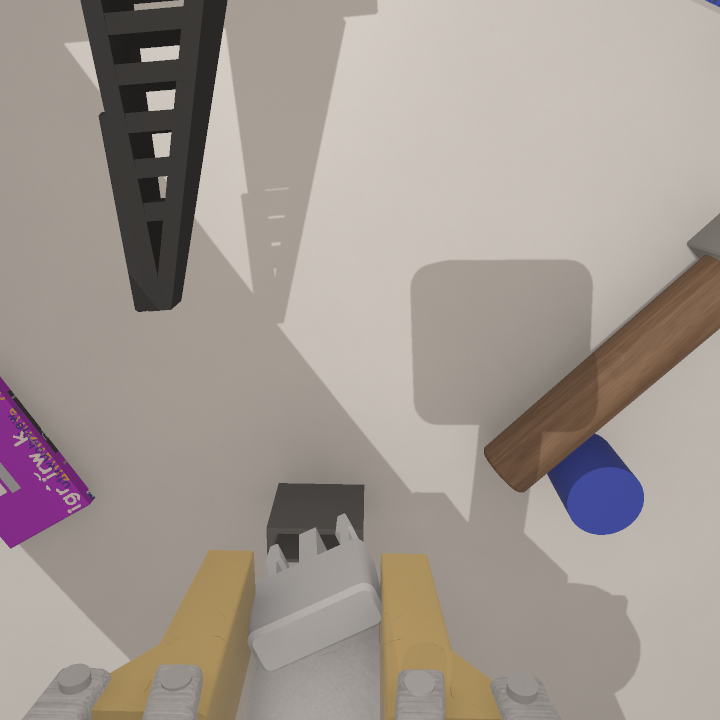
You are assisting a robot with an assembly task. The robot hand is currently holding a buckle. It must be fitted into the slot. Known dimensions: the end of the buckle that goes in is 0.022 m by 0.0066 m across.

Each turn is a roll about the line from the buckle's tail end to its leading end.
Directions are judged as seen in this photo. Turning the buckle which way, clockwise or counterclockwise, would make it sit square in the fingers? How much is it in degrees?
Clockwise, 25°
